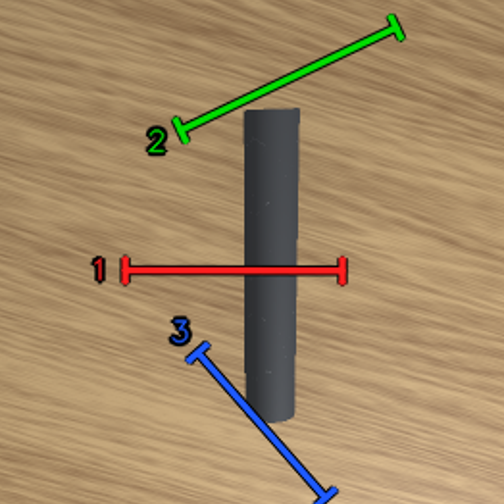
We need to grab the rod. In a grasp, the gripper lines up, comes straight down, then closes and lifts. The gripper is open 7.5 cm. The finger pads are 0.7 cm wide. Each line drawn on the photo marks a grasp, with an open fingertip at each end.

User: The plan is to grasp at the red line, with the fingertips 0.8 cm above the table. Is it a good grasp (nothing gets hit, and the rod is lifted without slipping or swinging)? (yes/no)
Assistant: yes
